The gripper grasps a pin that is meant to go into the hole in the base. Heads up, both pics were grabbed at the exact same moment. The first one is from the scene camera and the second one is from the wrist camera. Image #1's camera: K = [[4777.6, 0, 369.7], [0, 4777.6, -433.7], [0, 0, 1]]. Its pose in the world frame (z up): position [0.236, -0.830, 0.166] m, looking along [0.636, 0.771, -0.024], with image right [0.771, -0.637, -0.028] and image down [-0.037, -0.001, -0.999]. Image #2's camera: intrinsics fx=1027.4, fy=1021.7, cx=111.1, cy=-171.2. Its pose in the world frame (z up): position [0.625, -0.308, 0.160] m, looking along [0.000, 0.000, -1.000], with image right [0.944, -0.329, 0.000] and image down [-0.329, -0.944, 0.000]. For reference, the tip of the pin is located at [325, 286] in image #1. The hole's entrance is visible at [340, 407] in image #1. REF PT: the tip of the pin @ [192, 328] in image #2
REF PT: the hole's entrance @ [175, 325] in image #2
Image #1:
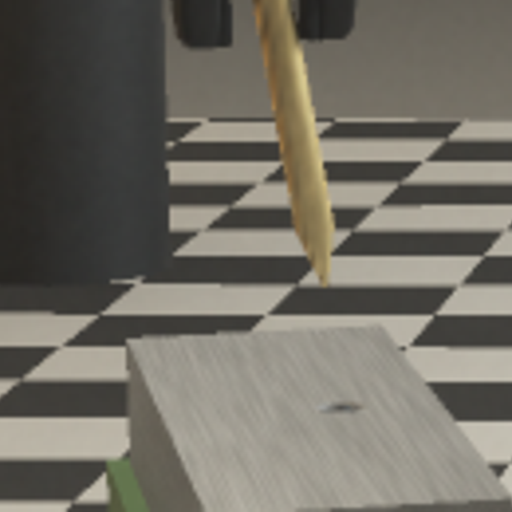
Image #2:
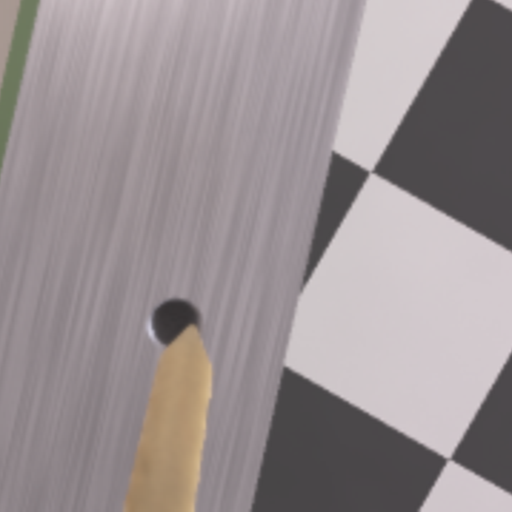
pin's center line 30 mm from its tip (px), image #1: [283, 58]
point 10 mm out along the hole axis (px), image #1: [338, 328]
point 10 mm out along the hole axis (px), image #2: [181, 373]
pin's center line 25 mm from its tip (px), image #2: [160, 502]
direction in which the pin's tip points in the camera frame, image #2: [0.17, -0.03, 0.98]
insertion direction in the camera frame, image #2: [0.00, 0.00, 1.00]
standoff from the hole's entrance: 14 mm
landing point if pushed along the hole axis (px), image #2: [182, 266]
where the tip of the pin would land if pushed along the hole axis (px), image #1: [328, 397]

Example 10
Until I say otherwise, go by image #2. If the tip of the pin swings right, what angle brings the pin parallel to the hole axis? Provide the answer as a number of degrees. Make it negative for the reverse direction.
-10

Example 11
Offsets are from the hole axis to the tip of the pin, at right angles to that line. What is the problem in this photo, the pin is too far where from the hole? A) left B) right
B

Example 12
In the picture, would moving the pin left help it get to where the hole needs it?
Yes

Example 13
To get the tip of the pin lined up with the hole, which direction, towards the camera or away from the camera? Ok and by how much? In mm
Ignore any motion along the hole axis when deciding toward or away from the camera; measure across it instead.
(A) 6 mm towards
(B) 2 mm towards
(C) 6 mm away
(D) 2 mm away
C
